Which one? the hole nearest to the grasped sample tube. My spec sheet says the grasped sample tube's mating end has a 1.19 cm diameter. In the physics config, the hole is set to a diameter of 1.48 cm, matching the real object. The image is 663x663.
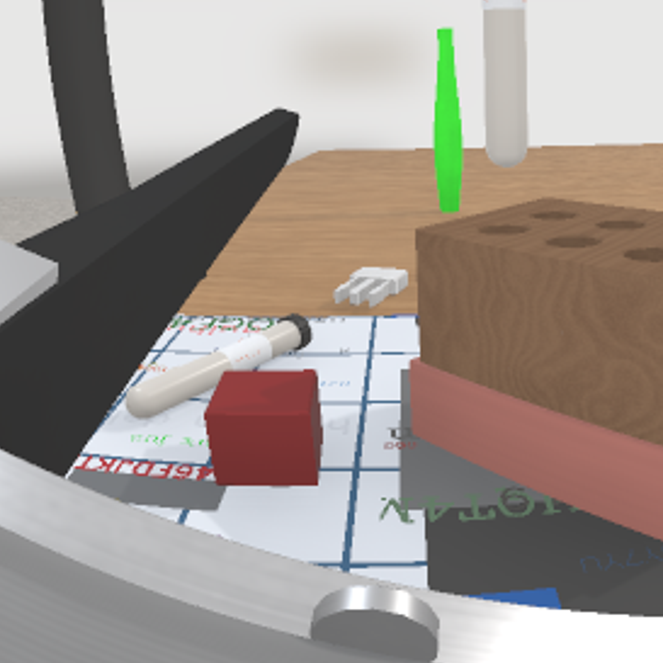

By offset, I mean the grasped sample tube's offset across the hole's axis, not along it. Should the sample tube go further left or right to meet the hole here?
left
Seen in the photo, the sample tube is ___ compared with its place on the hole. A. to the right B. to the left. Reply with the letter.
A
